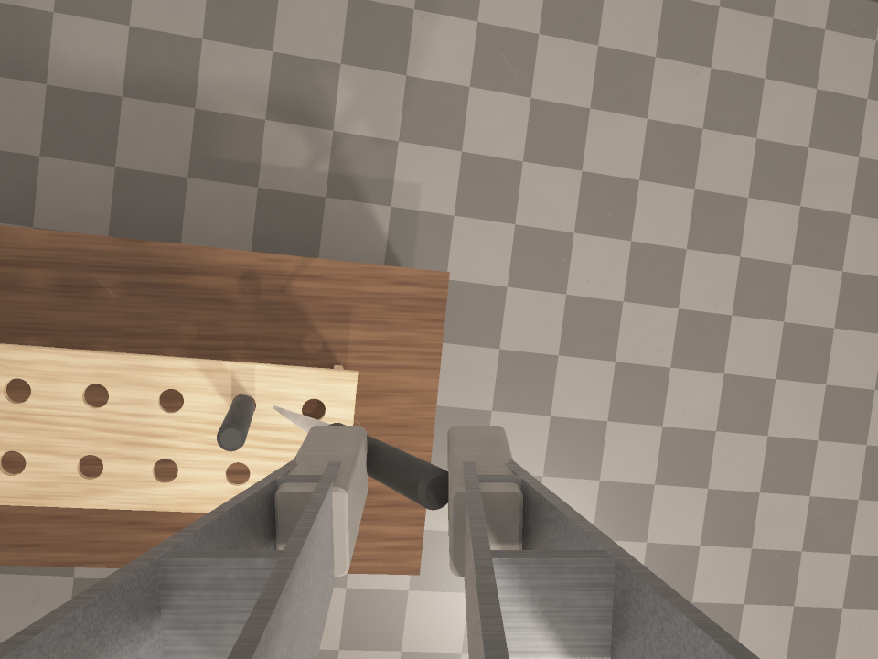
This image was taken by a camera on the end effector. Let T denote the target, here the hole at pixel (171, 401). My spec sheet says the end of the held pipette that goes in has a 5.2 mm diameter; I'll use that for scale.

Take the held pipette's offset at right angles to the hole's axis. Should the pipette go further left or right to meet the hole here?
left

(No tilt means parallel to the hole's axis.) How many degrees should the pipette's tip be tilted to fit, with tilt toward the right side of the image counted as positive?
18°

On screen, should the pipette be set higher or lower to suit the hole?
lower
